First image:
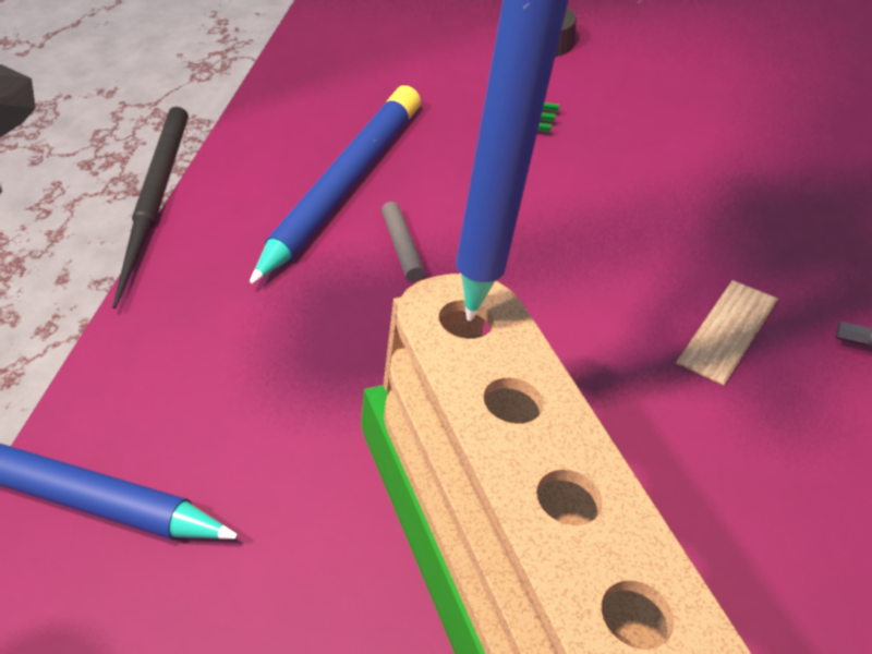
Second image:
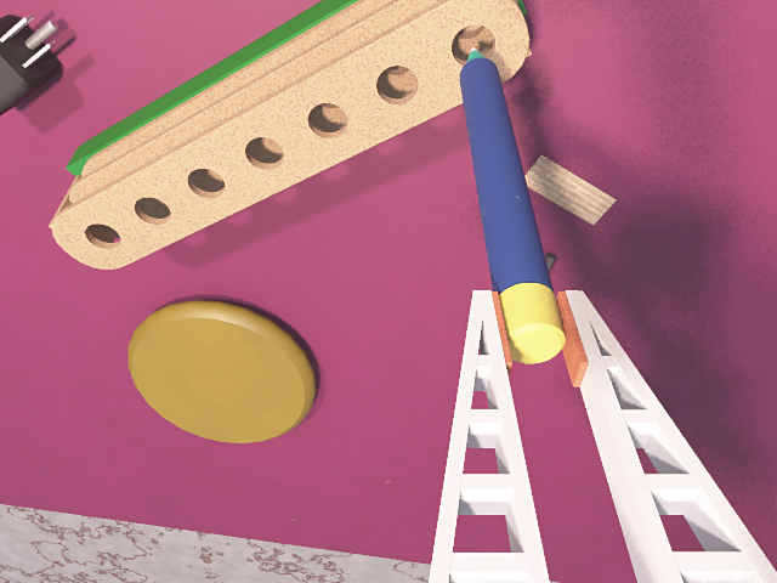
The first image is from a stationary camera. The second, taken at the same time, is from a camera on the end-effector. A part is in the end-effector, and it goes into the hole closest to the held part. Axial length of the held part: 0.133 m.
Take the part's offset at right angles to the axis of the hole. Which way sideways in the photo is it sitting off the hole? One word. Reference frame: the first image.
right
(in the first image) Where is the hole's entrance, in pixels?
(466, 319)
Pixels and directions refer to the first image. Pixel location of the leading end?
(469, 319)
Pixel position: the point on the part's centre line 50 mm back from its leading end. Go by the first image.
(501, 166)
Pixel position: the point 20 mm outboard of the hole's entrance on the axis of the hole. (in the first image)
(477, 263)
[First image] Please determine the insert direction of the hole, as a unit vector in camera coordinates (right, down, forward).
[-0.12, 0.71, 0.69]
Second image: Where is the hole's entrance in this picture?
(473, 46)
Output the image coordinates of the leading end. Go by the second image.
(473, 49)
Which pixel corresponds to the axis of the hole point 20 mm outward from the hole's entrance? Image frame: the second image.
(479, 74)
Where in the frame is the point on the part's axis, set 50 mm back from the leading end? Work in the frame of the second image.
(489, 127)
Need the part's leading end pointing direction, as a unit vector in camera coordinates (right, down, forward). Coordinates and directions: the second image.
[0.00, -0.73, 0.68]
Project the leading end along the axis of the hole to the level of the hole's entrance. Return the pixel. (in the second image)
(473, 49)
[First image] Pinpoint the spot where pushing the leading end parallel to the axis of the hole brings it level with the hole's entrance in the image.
(469, 319)
